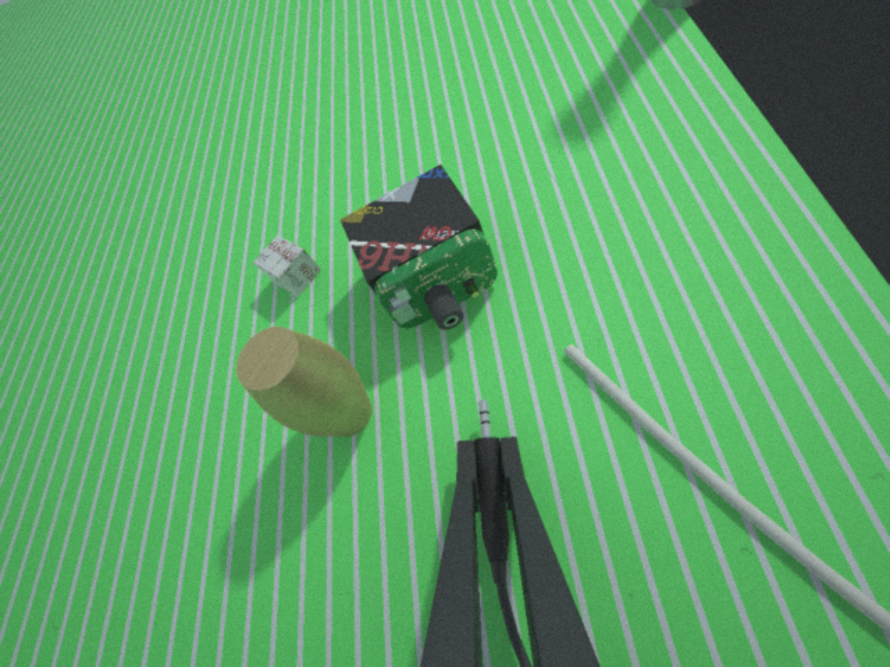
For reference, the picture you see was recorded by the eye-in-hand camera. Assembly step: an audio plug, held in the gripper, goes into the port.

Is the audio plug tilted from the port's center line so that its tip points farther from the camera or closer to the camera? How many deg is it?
closer, 5°
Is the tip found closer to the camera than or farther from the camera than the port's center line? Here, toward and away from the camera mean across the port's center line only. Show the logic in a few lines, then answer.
Tip at (483, 400), port at (451, 321)
Gap along the axis ≈ 34.1 mm
Pushed straight in, it lands at (446, 330)
Its miss has a component of 5.7 px farther from the camera
Scale that way ≈ 1.34 px/mm
Offset = 5.7 / 1.34 = 4.3 mm
So: farther
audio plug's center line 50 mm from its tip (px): (497, 553)
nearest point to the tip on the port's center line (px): (489, 392)
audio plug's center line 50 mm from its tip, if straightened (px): (554, 537)
